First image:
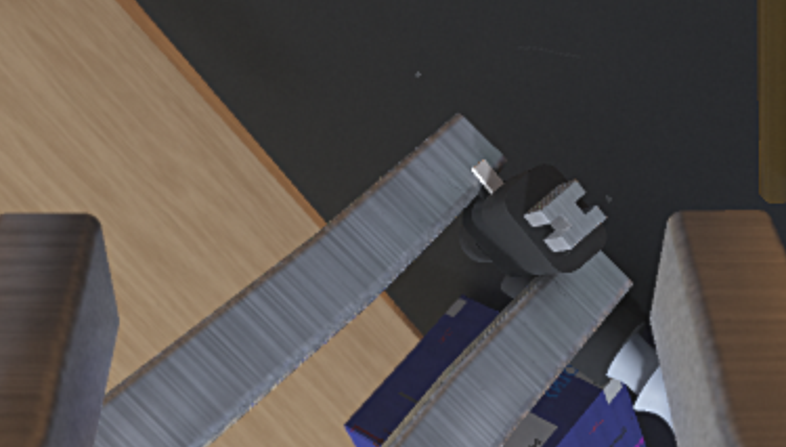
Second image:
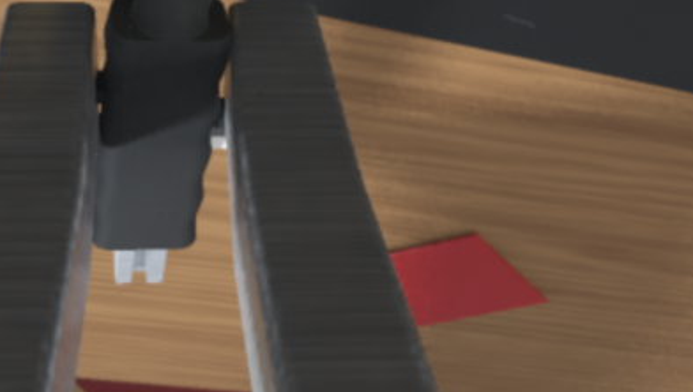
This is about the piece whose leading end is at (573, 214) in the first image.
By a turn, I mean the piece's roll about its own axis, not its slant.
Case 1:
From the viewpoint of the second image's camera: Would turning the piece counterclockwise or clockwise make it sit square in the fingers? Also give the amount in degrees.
Clockwise, 5°

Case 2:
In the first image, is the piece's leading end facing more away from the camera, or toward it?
Toward

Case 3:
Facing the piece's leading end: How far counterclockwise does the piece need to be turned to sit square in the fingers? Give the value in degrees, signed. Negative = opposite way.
5

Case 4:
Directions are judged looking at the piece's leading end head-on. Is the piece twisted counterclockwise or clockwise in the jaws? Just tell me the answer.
Clockwise
